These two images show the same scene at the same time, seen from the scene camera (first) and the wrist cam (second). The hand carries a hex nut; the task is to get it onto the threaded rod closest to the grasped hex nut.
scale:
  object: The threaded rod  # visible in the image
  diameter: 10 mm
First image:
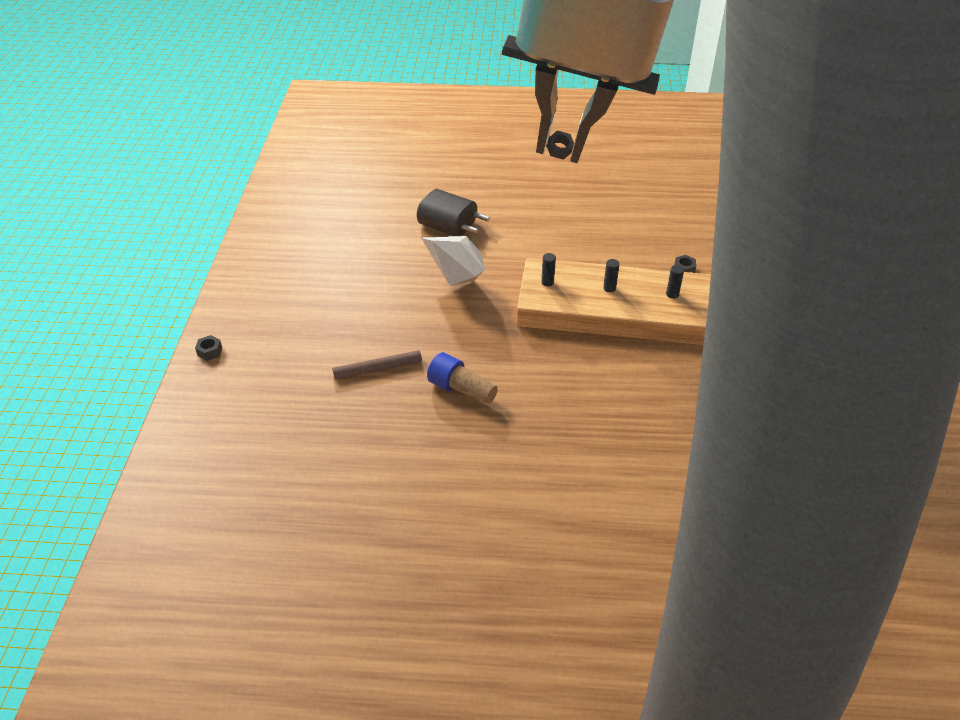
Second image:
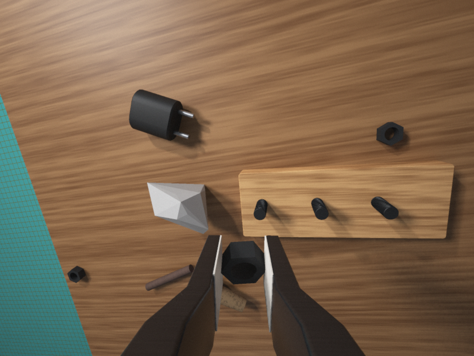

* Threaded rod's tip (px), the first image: (549, 256)
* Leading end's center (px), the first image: (559, 149)
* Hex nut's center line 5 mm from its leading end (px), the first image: (560, 144)
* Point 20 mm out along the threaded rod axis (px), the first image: (550, 235)
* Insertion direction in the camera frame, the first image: [0.00, 0.70, 0.71]
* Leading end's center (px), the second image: (242, 254)
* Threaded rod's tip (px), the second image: (259, 214)
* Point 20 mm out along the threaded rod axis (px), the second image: (257, 225)
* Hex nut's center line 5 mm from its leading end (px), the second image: (243, 263)
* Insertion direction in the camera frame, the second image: [0.18, -0.22, 0.96]
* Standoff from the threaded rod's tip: 81.8 mm
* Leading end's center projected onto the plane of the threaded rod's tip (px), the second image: (259, 196)
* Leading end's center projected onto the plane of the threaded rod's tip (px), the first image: (552, 244)

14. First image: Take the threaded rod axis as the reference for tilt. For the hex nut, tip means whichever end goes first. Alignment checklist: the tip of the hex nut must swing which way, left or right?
right

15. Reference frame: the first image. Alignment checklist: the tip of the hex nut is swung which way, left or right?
left

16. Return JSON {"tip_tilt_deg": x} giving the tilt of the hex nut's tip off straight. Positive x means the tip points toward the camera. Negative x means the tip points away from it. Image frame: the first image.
{"tip_tilt_deg": -19.8}

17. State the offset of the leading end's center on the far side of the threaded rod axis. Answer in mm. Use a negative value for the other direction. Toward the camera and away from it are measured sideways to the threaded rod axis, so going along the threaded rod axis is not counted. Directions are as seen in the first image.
14.7

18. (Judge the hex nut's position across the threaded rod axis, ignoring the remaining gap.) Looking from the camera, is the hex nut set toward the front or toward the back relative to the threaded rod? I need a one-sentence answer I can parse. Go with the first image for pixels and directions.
It is set toward the back.
